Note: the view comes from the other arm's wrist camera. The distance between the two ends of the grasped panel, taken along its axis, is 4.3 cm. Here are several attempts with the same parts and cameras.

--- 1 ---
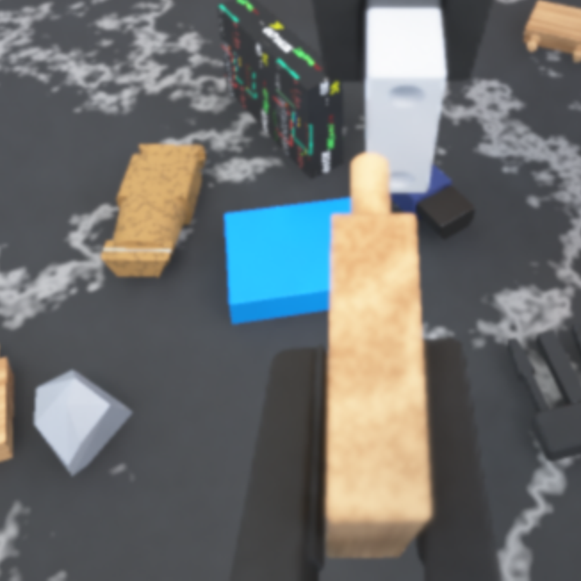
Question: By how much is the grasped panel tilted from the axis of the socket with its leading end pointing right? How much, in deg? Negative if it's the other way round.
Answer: 0

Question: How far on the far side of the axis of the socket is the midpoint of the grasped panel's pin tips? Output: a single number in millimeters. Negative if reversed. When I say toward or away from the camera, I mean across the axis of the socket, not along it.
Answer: 0.1

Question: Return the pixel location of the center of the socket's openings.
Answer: (401, 141)

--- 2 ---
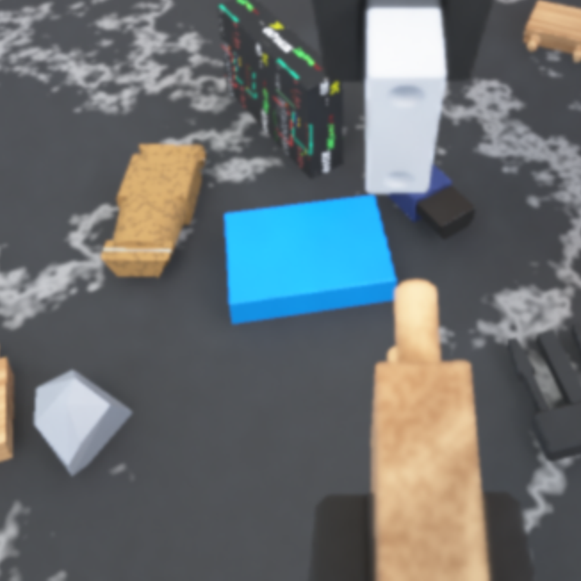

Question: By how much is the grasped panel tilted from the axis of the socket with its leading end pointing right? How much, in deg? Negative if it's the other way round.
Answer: 0

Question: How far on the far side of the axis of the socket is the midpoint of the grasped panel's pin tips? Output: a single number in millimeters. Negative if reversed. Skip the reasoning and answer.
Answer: 0.0

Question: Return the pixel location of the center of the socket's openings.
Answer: (401, 141)

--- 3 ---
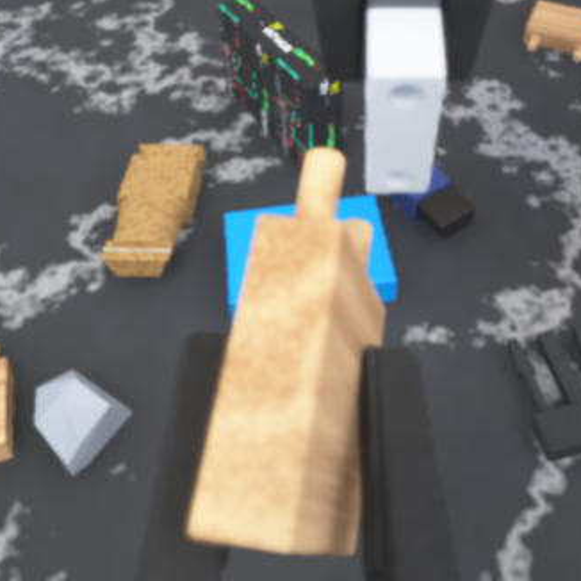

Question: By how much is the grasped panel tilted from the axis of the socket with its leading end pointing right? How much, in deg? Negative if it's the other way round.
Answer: 9

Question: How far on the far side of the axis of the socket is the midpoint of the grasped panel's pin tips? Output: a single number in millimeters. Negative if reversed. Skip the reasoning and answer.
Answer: -5.9

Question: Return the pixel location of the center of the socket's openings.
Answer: (401, 141)

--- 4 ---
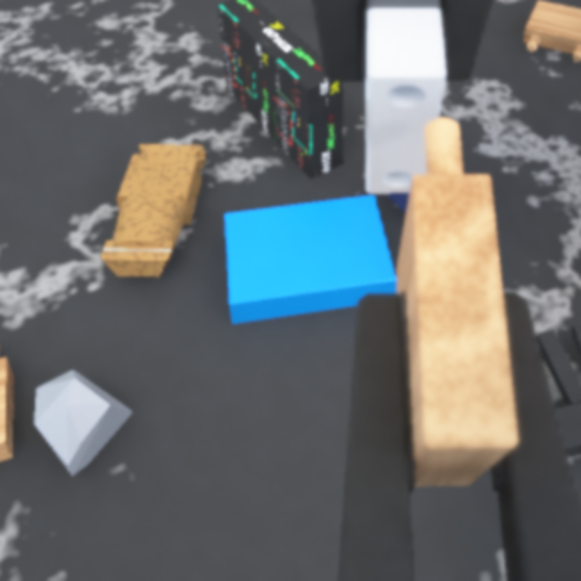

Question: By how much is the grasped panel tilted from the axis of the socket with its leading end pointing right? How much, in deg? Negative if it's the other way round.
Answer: 0

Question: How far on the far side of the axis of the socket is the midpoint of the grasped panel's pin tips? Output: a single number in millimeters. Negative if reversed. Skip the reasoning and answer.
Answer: 4.4

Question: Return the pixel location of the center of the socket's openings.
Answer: (401, 141)
